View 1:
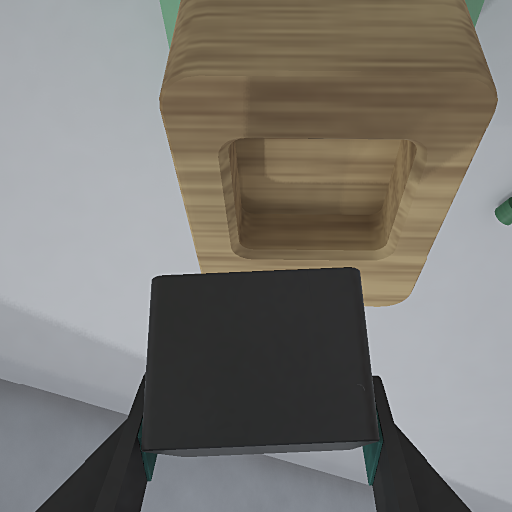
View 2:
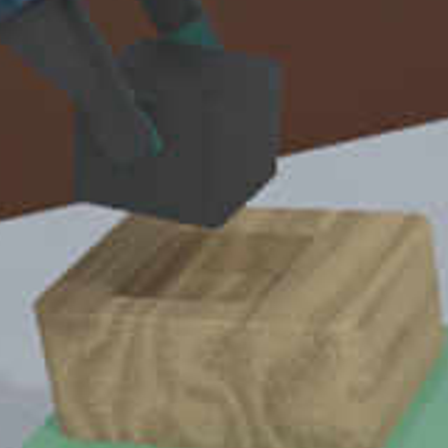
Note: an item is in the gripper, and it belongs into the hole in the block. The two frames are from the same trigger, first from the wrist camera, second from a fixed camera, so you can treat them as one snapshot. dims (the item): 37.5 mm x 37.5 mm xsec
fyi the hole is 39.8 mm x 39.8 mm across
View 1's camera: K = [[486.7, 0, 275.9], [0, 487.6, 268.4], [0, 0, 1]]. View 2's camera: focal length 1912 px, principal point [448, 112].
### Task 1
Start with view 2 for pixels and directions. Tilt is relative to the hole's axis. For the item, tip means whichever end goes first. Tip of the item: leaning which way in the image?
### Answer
Left

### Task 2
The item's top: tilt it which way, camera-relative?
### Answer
Away from the camera.

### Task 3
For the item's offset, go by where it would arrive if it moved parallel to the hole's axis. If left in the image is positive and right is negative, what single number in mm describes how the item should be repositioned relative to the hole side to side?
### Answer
-6 mm

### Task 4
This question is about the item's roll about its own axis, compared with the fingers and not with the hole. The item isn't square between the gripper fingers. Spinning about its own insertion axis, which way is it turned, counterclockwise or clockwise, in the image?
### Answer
counterclockwise

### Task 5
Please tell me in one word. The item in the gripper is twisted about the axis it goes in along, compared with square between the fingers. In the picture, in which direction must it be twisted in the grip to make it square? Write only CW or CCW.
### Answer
CW

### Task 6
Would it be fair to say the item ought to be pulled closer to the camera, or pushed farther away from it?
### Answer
pushed

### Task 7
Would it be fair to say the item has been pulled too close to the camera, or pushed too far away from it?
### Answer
pulled
